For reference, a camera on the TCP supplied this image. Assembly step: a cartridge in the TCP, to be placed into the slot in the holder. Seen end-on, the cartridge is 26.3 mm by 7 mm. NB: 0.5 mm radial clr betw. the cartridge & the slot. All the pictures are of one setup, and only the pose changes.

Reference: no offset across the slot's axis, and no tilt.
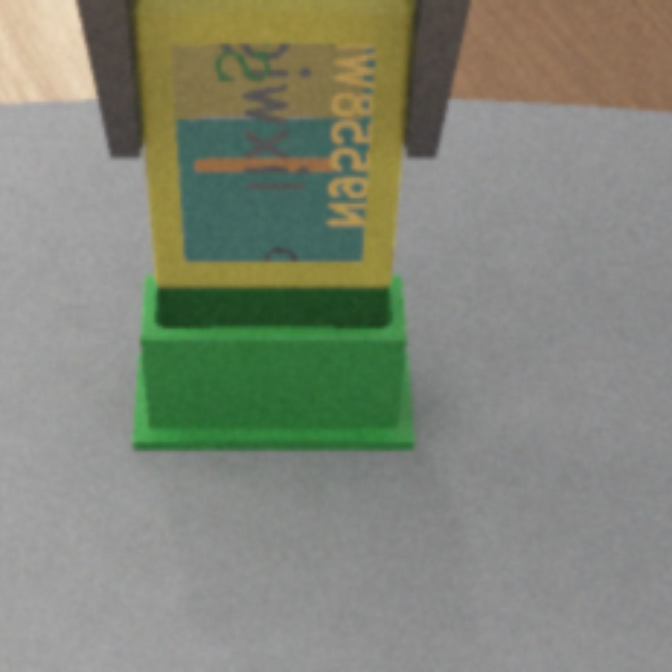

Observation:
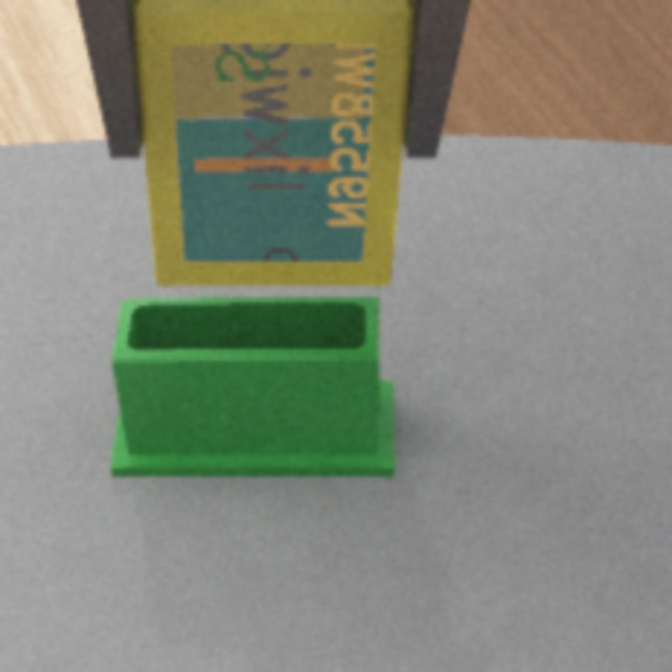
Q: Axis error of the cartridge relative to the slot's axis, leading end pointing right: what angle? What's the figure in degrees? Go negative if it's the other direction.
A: -2

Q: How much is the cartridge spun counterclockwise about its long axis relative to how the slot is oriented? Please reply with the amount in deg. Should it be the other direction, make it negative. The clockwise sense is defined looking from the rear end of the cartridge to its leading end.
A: +2

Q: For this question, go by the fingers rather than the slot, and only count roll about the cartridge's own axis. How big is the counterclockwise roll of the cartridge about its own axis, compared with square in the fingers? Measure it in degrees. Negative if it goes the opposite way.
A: 0

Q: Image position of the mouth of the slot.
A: (246, 325)

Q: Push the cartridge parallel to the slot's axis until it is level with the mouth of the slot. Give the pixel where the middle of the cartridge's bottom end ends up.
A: (275, 310)

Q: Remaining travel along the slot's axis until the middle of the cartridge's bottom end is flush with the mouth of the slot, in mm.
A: 5.9 mm

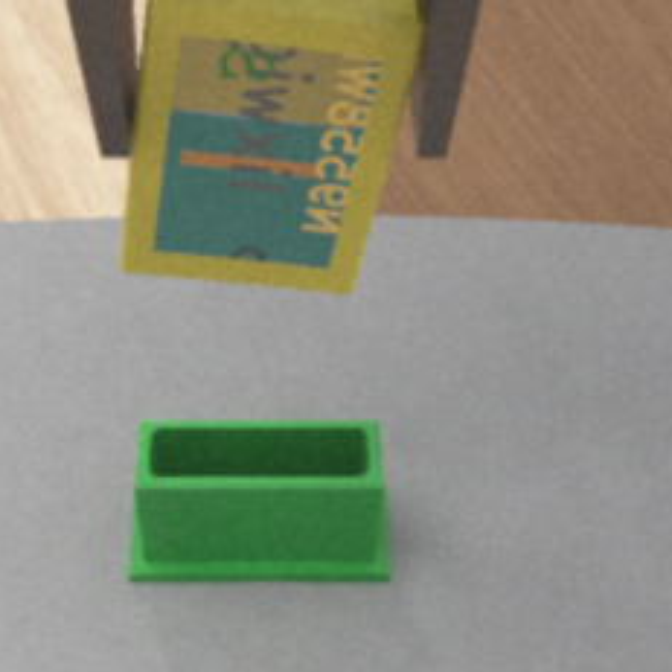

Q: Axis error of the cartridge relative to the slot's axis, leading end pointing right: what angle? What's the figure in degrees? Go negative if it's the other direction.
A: -9

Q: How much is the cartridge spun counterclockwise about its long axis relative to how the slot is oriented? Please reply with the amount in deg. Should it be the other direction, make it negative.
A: 0

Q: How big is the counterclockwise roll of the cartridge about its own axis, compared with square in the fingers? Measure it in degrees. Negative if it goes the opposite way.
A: 0

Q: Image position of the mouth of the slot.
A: (258, 451)

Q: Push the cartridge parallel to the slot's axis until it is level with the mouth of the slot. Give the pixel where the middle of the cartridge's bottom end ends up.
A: (239, 412)

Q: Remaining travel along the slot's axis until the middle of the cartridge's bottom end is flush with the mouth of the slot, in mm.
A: 25.1 mm

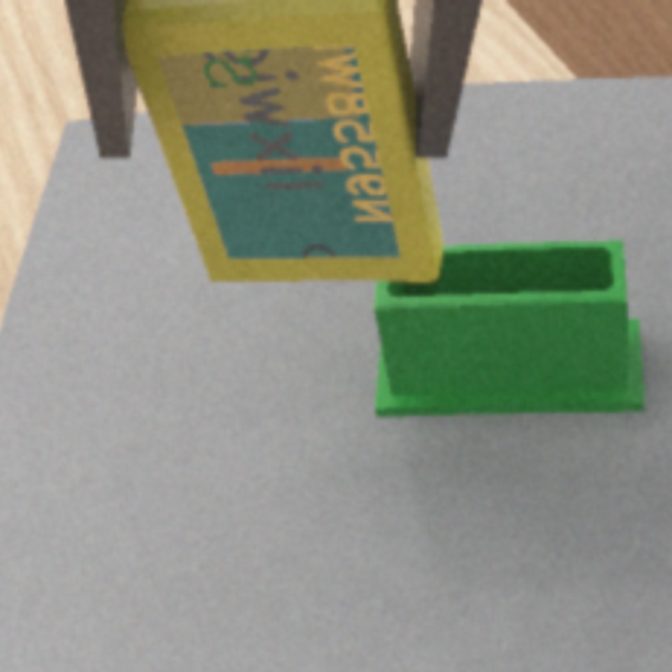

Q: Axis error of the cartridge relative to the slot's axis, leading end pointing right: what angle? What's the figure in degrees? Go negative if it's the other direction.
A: +1

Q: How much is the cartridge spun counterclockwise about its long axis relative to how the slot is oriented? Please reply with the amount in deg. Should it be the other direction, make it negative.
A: -5

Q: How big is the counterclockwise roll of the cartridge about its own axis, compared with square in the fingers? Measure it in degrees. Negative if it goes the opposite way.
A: -11

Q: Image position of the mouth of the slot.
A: (500, 271)

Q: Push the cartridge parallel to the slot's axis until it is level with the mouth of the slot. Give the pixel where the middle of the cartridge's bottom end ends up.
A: (342, 332)

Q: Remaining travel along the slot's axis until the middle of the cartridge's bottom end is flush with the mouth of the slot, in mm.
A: 10.9 mm

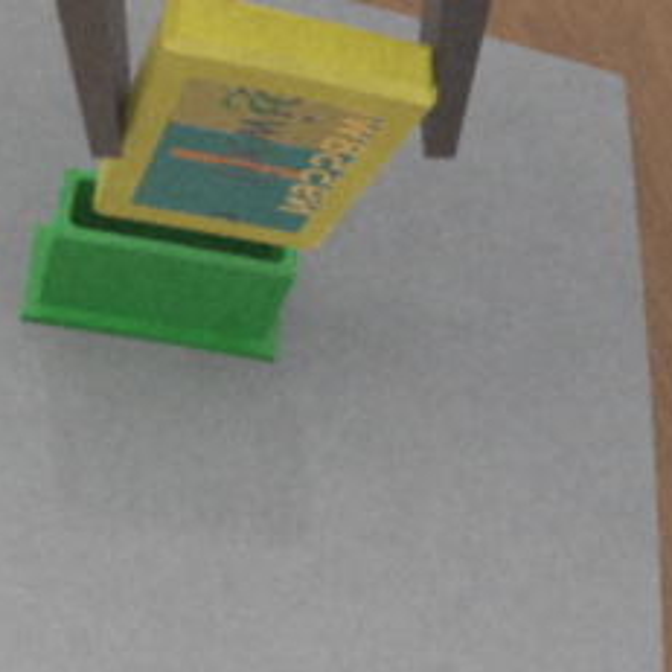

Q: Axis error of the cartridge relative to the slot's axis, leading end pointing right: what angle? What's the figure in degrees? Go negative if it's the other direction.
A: -4

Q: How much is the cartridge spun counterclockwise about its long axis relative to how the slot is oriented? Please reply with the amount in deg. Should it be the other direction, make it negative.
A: +2

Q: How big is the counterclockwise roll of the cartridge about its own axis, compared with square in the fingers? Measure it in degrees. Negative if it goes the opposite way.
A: -5

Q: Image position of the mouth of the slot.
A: (180, 219)

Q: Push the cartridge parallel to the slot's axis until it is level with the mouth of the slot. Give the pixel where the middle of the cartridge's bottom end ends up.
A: (186, 261)

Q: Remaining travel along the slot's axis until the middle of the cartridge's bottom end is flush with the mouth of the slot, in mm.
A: 11.4 mm

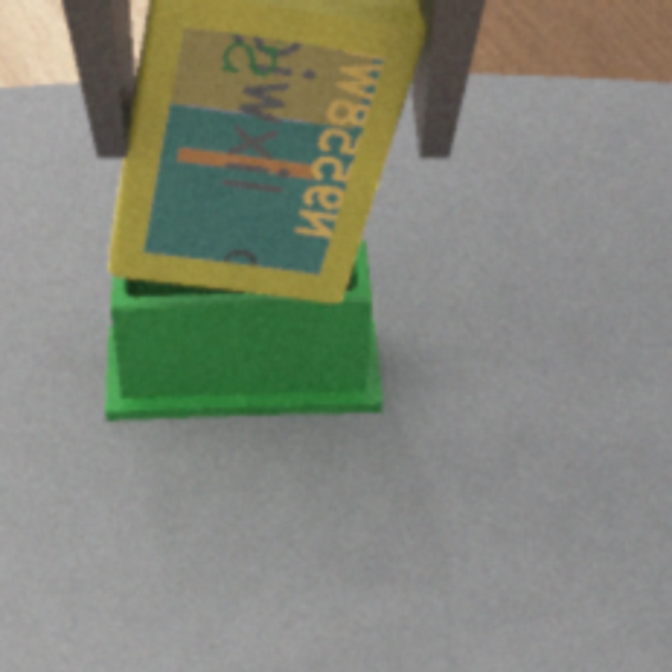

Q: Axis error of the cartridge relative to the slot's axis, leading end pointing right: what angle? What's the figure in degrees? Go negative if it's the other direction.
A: -11

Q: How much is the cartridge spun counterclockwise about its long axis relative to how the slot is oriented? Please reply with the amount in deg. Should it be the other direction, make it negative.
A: -1

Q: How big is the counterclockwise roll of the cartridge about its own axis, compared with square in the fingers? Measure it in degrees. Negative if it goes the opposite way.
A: +1

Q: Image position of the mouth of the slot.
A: (240, 270)

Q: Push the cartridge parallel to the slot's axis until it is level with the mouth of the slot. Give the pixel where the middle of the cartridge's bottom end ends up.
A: (225, 307)

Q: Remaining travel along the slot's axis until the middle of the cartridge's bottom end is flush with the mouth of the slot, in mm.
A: 5.0 mm
